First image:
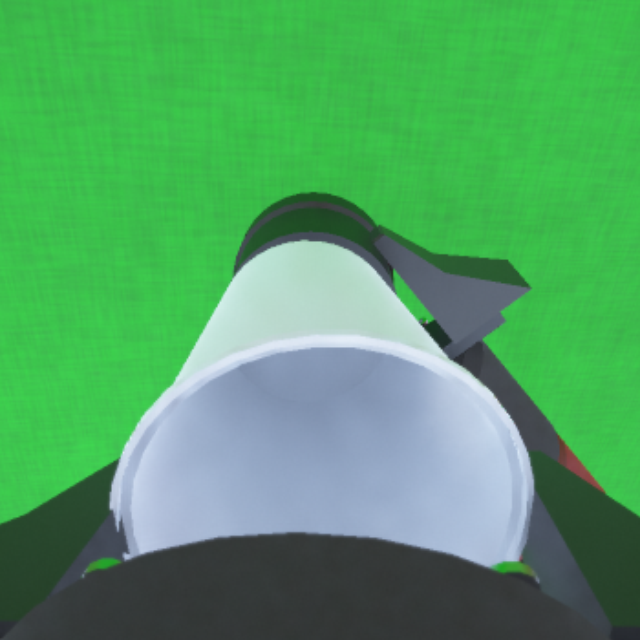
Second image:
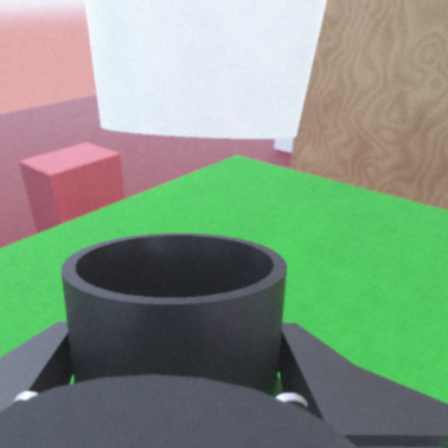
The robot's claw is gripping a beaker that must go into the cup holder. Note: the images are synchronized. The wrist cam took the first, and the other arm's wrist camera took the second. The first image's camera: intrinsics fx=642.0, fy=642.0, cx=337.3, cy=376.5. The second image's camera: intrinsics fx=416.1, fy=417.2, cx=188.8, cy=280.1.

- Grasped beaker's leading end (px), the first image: (307, 326)
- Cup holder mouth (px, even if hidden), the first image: (312, 318)
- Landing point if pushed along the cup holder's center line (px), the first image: (310, 289)
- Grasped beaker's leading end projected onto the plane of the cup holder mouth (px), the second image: (198, 250)
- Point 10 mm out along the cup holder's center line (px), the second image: (174, 217)
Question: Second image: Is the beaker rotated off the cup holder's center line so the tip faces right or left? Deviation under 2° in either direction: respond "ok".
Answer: Left
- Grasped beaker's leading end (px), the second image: (198, 130)
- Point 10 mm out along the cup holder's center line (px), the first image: (311, 332)
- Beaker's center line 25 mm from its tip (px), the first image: (311, 371)
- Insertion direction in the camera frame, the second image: [0.00, 0.94, 0.35]
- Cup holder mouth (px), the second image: (175, 259)
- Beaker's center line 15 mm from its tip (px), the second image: (202, 55)
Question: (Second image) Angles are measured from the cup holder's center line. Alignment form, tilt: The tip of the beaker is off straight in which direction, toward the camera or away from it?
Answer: The tip is off straight by 2° away from the camera.
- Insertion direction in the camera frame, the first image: [-0.02, -0.45, 0.89]
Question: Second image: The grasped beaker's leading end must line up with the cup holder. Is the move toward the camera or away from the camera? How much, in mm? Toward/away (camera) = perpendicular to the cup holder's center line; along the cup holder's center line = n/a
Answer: 7 mm toward
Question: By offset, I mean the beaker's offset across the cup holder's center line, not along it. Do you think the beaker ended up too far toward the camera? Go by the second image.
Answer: No
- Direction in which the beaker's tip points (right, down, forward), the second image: [-0.04, 0.92, 0.39]
